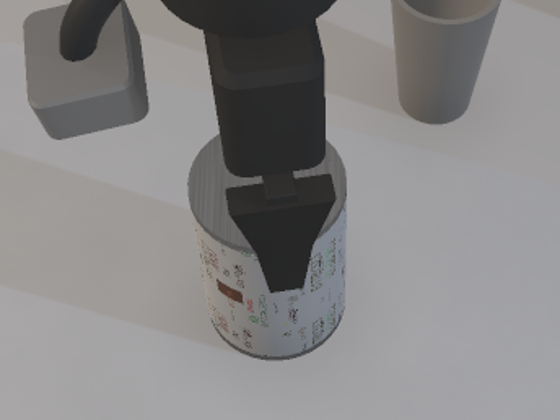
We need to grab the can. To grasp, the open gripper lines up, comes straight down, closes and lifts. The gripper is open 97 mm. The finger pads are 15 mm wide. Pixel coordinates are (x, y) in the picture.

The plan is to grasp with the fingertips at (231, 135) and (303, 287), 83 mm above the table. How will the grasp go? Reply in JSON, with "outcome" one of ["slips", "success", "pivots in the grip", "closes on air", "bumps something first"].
{"outcome": "success"}
